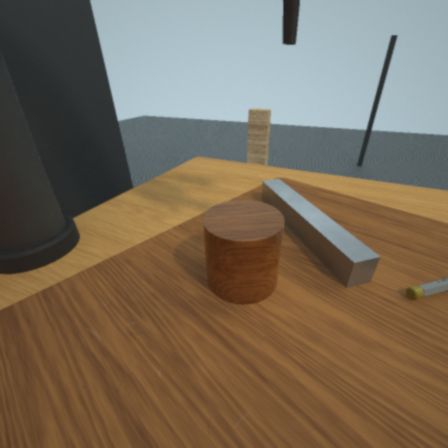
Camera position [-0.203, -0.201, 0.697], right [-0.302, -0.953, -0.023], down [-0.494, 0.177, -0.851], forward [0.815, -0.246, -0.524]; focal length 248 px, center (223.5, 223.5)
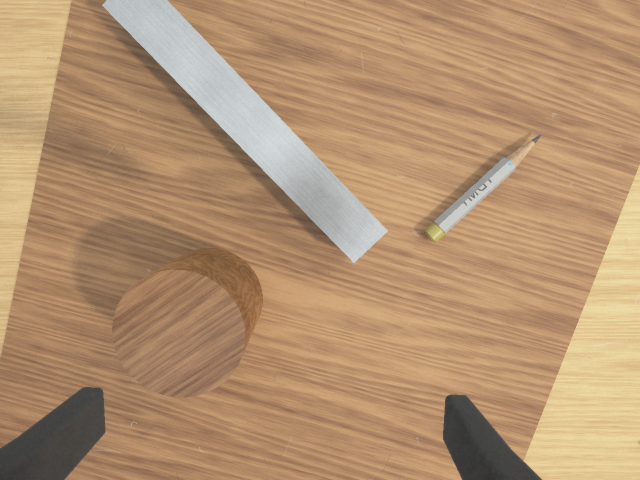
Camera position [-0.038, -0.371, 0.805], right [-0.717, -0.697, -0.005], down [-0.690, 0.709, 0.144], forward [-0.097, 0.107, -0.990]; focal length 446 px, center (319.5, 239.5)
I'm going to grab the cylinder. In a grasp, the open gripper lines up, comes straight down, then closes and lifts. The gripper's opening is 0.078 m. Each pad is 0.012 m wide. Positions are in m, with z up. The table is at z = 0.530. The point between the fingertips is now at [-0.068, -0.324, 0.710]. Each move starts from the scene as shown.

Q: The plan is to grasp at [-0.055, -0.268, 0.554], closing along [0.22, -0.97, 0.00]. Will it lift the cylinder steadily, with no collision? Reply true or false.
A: true

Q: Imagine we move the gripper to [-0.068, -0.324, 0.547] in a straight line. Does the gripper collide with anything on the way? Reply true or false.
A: true

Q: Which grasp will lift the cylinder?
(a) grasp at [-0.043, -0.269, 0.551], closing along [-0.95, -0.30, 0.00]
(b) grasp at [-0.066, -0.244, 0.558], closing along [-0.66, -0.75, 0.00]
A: (a)

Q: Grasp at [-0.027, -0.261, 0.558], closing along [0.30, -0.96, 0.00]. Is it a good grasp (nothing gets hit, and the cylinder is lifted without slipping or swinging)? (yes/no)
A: yes
